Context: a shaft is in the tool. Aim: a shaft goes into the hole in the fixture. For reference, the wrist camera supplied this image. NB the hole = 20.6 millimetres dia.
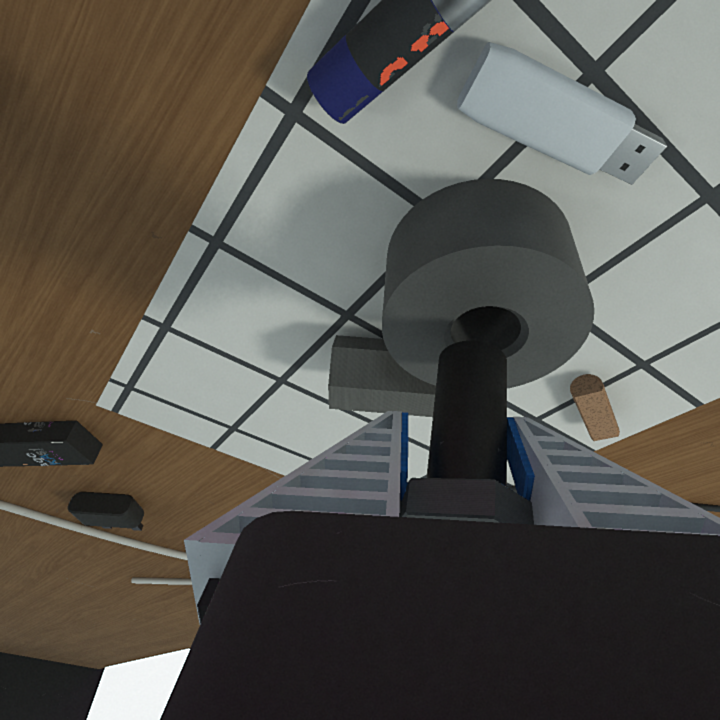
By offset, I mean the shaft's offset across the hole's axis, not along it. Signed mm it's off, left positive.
5 mm
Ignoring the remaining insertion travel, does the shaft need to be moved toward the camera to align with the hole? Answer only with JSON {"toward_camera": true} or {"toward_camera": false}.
{"toward_camera": true}
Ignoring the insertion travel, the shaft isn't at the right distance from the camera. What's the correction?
Bring it closer to the camera.
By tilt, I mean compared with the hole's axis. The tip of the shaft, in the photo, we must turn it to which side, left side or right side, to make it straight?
left
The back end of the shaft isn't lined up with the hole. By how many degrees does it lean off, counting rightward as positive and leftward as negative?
-6°
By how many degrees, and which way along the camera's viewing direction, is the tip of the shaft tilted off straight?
2° toward the camera
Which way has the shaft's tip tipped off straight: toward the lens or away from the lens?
Toward the lens, by 2°.
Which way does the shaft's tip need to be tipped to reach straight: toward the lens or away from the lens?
Away from the lens, by 2°.
